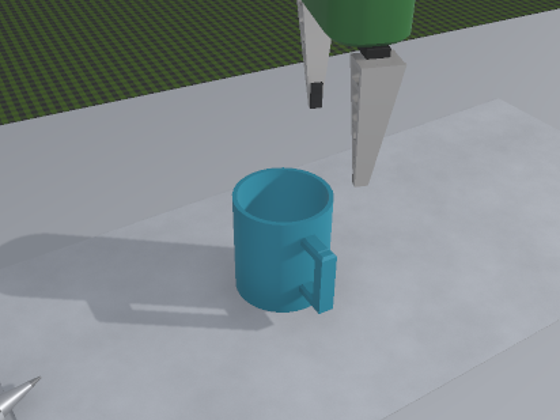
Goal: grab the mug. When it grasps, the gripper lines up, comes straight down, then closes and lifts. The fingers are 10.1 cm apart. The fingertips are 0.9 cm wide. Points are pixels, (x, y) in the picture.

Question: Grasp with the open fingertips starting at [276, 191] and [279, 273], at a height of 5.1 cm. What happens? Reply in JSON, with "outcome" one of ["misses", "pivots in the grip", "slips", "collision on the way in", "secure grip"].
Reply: {"outcome": "secure grip"}
